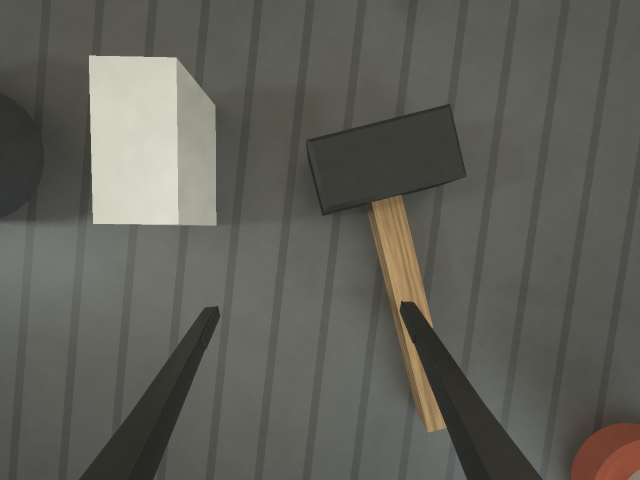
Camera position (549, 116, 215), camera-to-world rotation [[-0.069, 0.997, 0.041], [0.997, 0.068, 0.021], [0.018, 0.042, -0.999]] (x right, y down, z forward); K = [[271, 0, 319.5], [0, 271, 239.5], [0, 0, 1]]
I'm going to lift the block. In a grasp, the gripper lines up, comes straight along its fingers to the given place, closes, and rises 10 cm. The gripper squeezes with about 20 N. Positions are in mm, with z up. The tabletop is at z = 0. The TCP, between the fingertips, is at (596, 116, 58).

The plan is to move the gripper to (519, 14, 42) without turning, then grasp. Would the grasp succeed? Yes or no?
Yes

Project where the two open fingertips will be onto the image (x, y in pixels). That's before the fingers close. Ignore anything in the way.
(70, 171) and (240, 168)
